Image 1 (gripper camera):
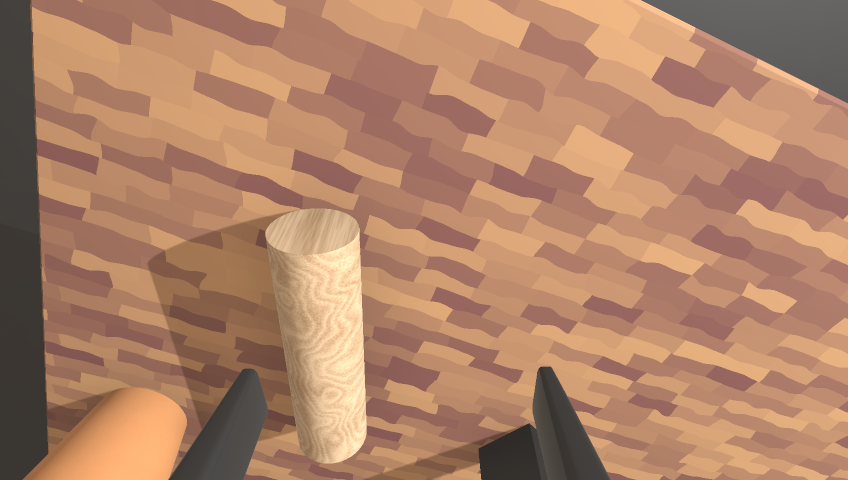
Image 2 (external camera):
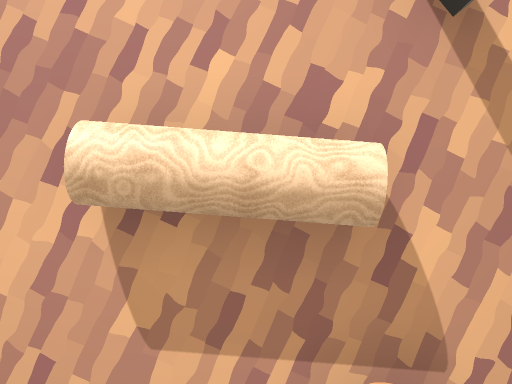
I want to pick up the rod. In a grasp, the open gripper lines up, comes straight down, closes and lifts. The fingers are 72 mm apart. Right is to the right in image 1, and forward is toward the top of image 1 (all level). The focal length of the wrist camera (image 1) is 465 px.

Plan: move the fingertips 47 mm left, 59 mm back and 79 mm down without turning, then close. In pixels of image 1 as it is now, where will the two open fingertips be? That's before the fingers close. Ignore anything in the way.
[237, 341] and [387, 339]

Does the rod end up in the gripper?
No

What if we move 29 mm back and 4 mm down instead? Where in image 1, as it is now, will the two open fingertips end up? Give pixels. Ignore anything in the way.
[284, 443] and [520, 442]

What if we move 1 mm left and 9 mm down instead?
[270, 364] and [526, 362]

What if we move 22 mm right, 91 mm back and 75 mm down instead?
[384, 395] and [527, 394]

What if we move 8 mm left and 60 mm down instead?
[291, 262] and [483, 259]

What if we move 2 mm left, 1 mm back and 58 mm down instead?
[306, 268] and [499, 265]

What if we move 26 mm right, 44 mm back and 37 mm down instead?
[380, 392] and [569, 391]

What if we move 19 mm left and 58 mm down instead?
[259, 265] and [452, 262]

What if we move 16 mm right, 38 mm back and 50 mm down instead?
[358, 354] and [538, 353]
